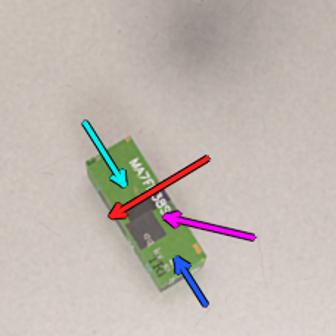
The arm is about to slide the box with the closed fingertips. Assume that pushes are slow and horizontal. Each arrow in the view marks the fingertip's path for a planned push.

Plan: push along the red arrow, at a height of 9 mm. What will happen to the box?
It slides, and turns counterclockwise by about 45° (seen from above).
